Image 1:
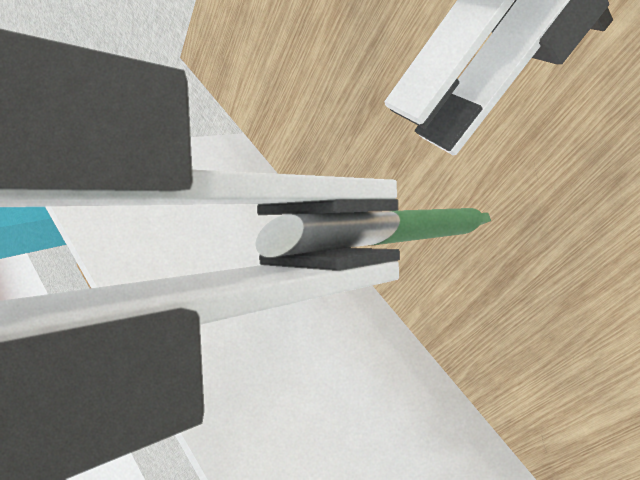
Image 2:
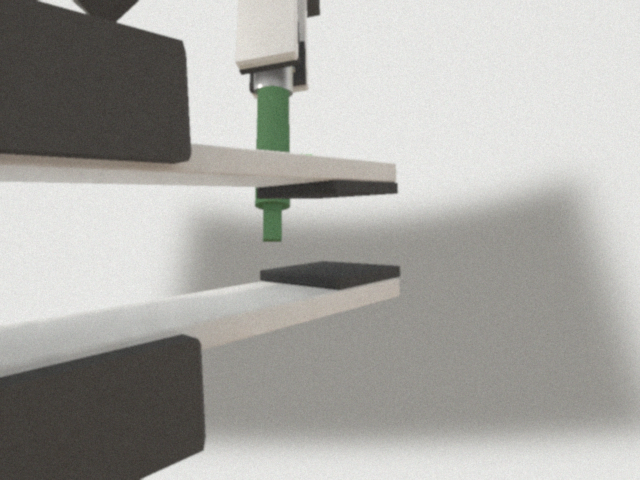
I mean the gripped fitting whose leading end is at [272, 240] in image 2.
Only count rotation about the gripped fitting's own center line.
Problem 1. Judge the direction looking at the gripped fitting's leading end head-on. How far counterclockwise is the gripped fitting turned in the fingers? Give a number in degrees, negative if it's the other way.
-20
